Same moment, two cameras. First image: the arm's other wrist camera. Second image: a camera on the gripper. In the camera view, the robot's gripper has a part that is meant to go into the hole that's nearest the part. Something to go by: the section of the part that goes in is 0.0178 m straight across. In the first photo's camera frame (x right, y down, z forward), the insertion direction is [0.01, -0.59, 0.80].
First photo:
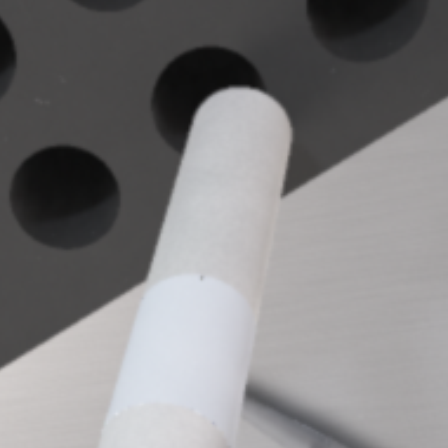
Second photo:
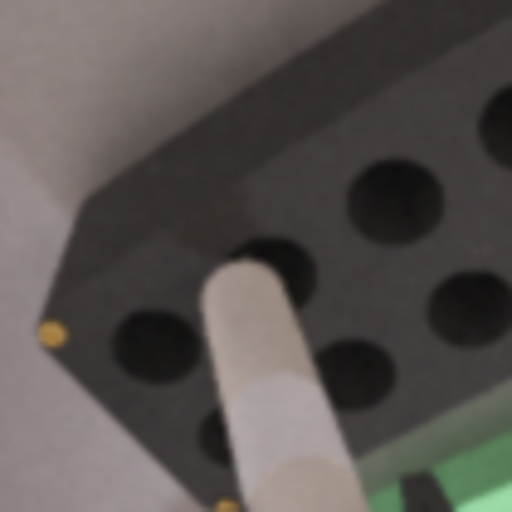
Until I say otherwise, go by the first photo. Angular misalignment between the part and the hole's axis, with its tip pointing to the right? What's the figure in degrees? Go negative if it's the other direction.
+11

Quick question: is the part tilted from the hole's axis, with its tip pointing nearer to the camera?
yes

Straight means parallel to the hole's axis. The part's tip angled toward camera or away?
toward

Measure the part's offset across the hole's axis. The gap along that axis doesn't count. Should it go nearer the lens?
Yes

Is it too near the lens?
No

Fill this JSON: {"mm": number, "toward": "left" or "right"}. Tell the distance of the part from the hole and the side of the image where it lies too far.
{"mm": 5.5, "toward": "right"}

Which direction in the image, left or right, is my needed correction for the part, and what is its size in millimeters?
Left, 5.5 mm
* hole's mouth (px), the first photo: [209, 104]
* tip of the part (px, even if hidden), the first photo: [242, 130]
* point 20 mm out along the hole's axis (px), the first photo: [212, 145]
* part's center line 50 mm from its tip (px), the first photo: [202, 297]
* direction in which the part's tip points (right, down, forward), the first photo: [0.18, -0.71, 0.68]
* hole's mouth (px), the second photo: [270, 277]
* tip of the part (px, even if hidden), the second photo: [242, 298]
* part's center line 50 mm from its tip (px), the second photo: [274, 403]
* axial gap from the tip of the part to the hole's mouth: 10.5 mm
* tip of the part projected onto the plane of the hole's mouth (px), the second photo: [244, 273]
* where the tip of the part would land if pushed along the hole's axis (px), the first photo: [239, 110]

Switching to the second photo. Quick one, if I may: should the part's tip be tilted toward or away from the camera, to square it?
Toward
